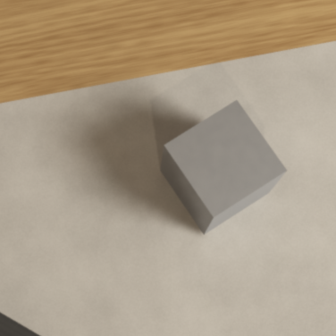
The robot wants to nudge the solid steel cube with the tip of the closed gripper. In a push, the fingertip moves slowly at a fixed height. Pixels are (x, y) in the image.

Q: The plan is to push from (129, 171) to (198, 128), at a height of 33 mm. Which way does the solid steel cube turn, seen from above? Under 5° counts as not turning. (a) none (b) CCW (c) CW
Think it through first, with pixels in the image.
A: In the image, it goes mostly right.
The center of mass is at (219, 170). Projected to the push's height, it's at (223, 162).
The push's line passes above the center of mass.
Pushing right, above the center of mass, turns it clockwise.
Answer: c
